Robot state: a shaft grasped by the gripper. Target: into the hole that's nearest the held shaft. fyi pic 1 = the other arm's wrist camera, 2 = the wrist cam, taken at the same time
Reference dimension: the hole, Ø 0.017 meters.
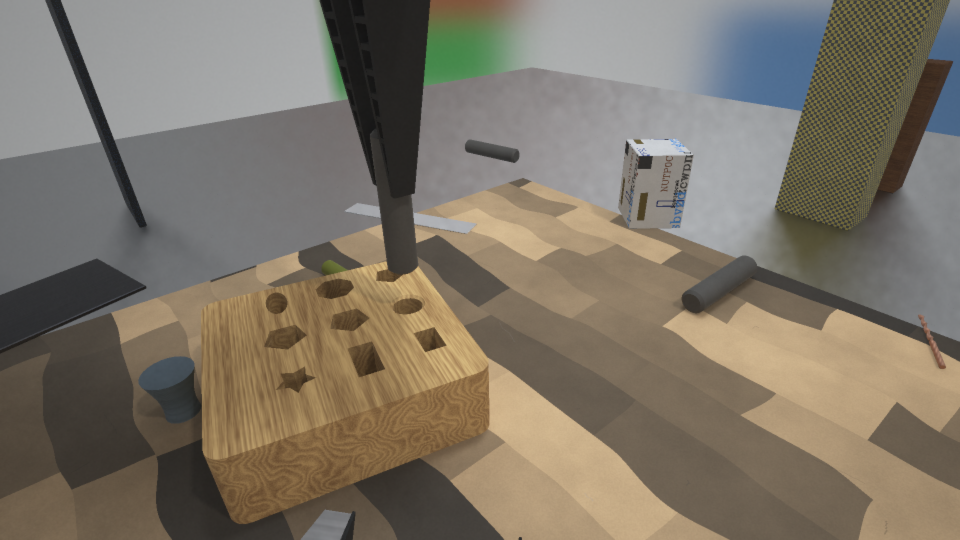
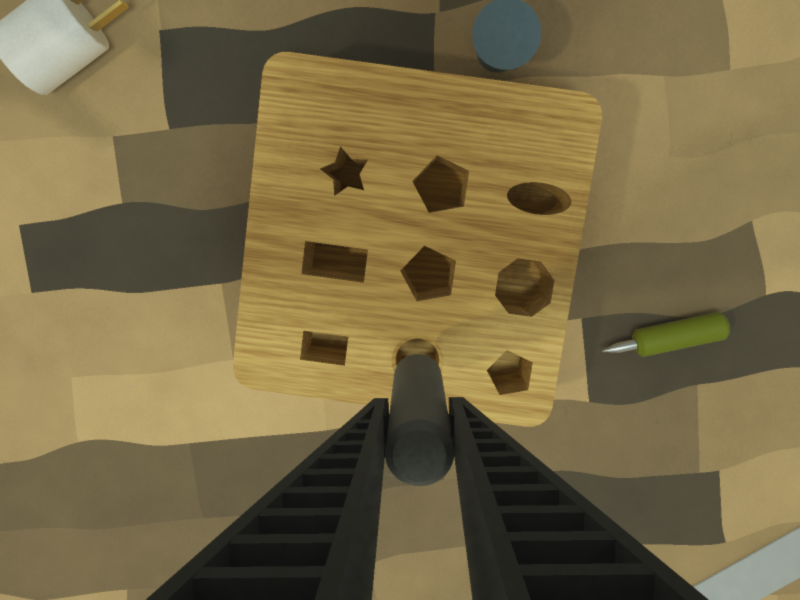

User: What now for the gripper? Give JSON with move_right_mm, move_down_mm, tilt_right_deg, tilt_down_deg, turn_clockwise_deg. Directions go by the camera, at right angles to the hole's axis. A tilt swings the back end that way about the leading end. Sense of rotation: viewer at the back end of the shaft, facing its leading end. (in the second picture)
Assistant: {"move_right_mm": -0.1, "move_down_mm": 0.0, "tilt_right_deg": 0, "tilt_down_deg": 0, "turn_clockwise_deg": 0}
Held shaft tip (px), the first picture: x=403, y=268
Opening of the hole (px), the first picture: x=407, y=304
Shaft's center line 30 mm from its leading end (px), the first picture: x=397, y=218
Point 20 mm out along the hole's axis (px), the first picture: x=404, y=274
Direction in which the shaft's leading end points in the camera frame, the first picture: [0.03, 0.86, 0.50]
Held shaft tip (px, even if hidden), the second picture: x=417, y=376
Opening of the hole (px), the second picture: x=417, y=360
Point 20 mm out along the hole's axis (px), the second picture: x=417, y=373
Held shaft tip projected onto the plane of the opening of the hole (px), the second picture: x=417, y=360
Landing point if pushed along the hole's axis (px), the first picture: x=407, y=304
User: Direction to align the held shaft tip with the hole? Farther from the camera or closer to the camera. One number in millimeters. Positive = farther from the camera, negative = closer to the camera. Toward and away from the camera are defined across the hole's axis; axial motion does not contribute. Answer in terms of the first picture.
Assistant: 0.0
